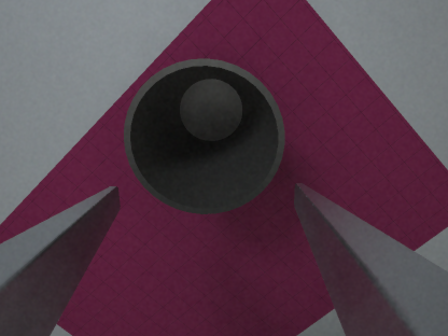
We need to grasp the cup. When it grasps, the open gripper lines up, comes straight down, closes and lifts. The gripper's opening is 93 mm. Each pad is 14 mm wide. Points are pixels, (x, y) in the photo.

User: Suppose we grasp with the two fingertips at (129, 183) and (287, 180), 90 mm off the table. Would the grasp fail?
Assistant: Yes.
